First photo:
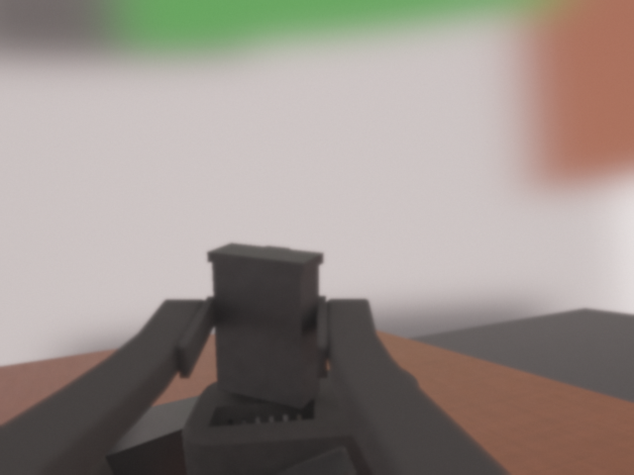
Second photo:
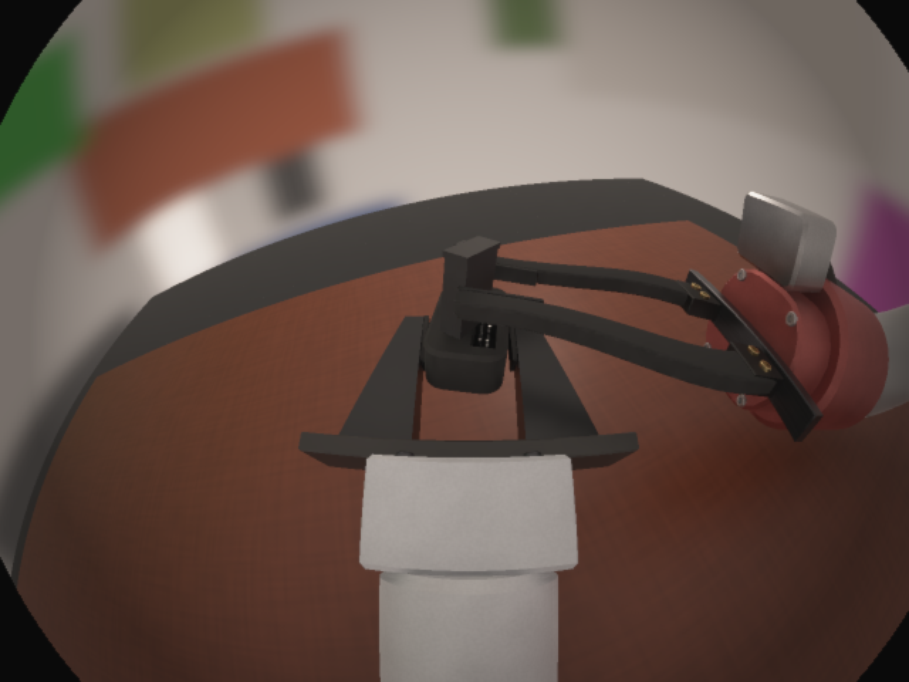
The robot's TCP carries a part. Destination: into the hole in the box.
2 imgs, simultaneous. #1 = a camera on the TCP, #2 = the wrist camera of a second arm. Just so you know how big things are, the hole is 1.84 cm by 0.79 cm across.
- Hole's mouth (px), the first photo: [263, 412]
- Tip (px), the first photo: [268, 391]
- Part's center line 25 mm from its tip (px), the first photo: [265, 263]
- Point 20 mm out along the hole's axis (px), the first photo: [251, 304]
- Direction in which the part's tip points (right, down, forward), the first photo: [0.01, 0.98, 0.22]
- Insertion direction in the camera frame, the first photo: [0.09, 0.98, 0.16]
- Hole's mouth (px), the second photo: [485, 329]
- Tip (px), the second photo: [465, 323]
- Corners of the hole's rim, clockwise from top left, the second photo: [476, 312], [498, 314], [495, 348], [469, 346]
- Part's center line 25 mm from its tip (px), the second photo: [472, 252]
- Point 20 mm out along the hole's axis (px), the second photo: [489, 275]
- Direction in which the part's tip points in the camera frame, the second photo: [-0.10, 0.81, 0.58]
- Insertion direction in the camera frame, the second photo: [-0.04, 0.76, 0.64]
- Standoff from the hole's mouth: 1.0 mm
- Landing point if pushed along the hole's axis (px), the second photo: [464, 326]
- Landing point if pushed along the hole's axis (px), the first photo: [268, 396]

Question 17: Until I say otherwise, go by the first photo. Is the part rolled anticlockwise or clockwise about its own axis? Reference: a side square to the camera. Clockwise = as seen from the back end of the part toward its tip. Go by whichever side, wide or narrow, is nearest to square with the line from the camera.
Clockwise

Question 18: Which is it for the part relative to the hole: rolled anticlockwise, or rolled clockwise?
Clockwise

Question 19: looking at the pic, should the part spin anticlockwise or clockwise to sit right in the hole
anticlockwise

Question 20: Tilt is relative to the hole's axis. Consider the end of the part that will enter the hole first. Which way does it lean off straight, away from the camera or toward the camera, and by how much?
Away from the camera, 4°

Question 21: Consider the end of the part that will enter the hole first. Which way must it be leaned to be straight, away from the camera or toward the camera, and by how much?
Toward the camera, 4°

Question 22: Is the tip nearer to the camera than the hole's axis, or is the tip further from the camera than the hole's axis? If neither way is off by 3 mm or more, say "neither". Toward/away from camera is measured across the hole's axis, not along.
Further

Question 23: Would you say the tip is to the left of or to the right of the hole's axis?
Right

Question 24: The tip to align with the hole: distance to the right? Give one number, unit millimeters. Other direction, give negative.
-1.4

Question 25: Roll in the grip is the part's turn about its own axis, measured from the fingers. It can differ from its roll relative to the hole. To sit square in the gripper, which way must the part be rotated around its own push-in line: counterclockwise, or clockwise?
It must be rotated counterclockwise, by 25 degrees.

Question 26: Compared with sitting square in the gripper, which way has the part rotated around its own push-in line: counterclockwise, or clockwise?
It has rotated clockwise, by 25 degrees.

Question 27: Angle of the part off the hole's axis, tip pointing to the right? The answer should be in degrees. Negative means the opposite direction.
-4

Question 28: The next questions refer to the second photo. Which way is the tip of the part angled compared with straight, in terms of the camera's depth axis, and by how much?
Toward the camera, 4°

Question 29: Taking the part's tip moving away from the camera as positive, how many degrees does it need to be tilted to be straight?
4°

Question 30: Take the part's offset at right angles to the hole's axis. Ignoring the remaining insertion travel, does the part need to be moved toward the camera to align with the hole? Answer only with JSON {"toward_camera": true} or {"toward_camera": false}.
{"toward_camera": true}

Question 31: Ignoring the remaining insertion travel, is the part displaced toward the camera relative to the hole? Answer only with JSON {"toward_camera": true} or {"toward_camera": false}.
{"toward_camera": false}

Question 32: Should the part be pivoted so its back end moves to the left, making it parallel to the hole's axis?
Yes

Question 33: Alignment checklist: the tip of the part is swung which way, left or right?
left
